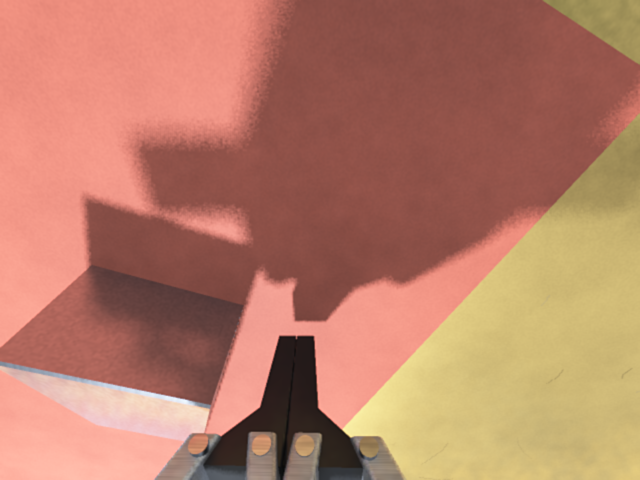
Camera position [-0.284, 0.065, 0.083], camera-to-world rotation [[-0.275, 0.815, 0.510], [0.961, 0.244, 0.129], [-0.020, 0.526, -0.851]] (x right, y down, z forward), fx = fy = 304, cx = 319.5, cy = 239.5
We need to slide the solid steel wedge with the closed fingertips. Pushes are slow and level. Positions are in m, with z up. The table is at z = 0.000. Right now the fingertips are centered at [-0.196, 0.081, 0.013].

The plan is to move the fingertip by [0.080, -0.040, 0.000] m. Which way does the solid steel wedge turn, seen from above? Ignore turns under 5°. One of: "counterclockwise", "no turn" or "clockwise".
clockwise
